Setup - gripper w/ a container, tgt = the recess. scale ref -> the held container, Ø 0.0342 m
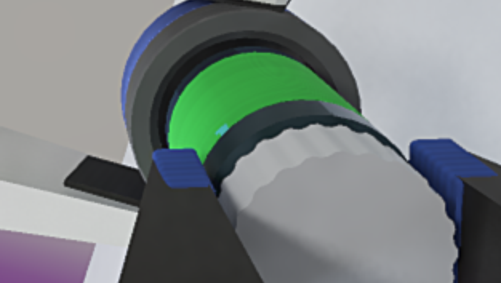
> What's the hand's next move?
It's lined up and straight, so slide it straight in.

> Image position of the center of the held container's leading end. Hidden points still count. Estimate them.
(246, 123)

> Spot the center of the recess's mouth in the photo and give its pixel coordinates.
(245, 124)

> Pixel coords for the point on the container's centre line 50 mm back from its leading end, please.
(314, 222)

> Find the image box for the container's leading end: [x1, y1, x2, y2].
[174, 53, 317, 190]

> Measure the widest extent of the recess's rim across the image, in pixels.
174 px

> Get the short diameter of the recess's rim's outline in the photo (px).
162 px

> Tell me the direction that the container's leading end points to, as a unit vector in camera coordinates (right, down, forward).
[0.01, -0.21, 0.98]

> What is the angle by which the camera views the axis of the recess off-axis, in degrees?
22 degrees

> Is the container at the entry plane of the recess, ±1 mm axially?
Yes

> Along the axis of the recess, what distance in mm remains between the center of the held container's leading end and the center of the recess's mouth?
0.4 mm

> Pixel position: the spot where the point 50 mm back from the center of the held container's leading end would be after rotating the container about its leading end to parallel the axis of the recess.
(314, 223)

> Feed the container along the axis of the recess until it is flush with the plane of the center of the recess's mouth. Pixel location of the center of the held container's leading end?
(245, 122)
